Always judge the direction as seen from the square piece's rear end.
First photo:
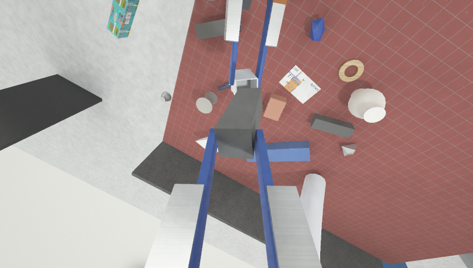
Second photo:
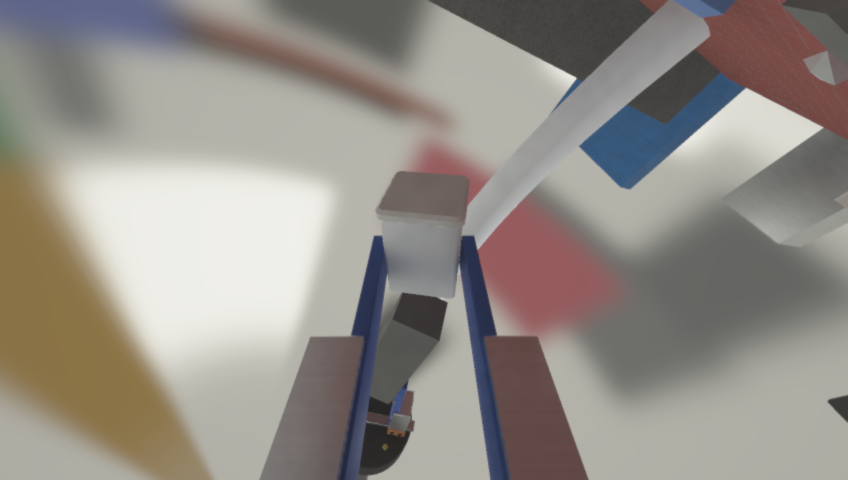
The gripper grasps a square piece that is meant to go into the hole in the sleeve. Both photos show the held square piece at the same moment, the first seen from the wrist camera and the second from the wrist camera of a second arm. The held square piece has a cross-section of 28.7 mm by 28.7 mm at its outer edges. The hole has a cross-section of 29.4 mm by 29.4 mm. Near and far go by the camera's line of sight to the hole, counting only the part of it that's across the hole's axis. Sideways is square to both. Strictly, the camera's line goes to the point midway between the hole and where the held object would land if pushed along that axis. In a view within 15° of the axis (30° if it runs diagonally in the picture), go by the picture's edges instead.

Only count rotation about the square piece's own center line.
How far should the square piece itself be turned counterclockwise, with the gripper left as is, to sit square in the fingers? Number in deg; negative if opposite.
-7
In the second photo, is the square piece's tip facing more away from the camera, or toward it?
toward
